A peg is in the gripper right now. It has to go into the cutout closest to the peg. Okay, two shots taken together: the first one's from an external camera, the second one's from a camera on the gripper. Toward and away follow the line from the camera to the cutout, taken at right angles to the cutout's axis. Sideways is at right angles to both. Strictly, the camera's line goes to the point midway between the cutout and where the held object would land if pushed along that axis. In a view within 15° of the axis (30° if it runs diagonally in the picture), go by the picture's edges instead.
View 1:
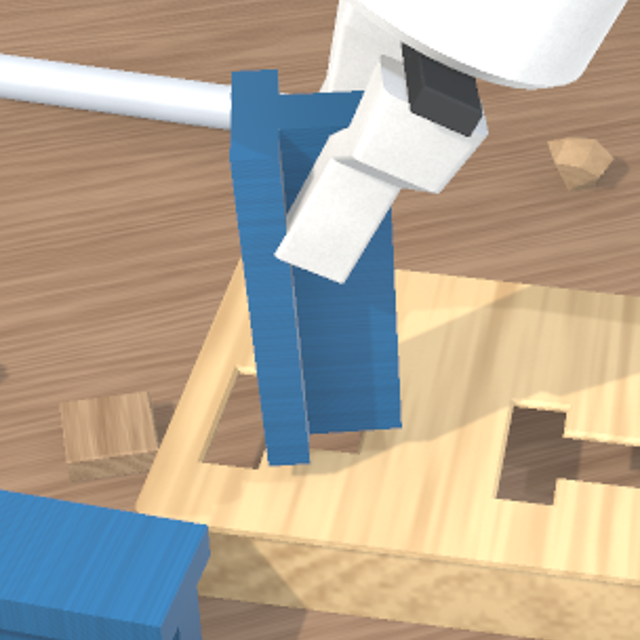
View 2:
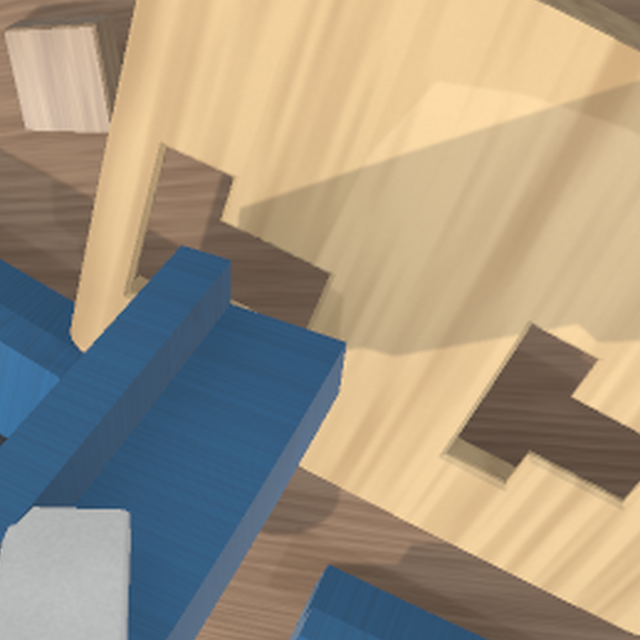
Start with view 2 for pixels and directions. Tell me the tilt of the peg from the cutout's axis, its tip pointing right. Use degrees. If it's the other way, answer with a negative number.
1

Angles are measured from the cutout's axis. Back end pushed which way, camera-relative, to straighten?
Toward the camera.

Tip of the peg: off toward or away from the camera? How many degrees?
Toward, 5°

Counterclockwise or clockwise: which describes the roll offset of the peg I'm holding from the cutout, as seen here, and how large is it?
Counterclockwise, 13°.

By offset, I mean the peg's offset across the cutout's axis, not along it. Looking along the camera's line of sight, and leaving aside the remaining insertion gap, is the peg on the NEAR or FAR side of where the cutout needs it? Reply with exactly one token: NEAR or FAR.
FAR

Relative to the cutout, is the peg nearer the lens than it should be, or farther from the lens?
Farther
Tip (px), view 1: (334, 414)
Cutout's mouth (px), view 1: (291, 420)
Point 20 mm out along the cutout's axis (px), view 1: (289, 359)
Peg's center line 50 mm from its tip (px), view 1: (321, 257)
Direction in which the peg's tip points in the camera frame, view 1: [0.00, 0.72, 0.69]
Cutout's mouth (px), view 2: (228, 266)
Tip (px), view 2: (260, 340)
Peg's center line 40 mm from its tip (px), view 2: (152, 494)
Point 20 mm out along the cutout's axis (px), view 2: (182, 324)
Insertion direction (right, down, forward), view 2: [0.44, -0.54, 0.72]
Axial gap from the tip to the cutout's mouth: 8 mm
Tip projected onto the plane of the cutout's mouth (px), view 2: (277, 315)
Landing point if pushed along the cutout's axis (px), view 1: (334, 440)

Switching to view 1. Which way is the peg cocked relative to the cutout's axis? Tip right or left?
Right

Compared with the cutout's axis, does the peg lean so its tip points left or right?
Right
